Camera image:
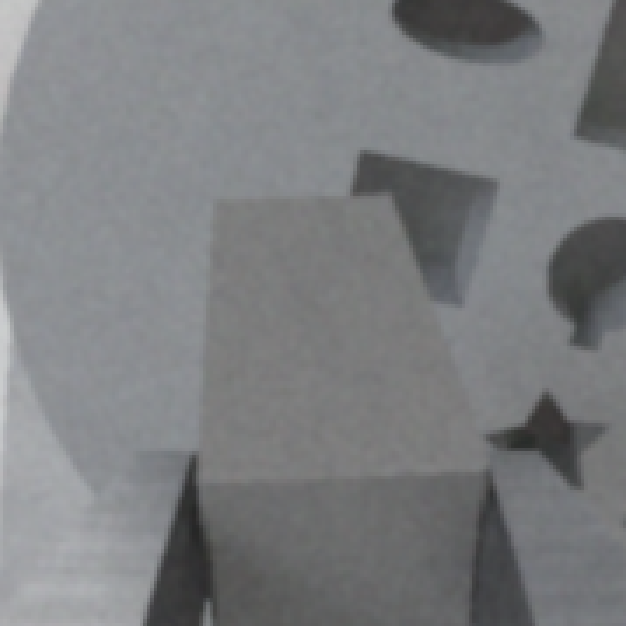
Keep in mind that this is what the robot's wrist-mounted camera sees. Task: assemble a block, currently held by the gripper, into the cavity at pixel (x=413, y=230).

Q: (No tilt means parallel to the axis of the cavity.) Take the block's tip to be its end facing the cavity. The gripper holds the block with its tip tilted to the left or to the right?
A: The tip is tilted to the left.
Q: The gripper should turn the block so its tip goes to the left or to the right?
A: So the tip goes to the right.
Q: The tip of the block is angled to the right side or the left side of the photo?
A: It is angled to the left side.
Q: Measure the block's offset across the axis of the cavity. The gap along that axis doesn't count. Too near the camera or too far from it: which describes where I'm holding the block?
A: Too near the camera.
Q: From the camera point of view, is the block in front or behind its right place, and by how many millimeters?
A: In front, 10 mm
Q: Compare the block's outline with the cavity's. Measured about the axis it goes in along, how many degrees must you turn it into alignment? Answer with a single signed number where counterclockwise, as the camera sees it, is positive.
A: -12 degrees
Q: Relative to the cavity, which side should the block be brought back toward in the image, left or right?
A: Right
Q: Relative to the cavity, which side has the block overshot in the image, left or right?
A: Left
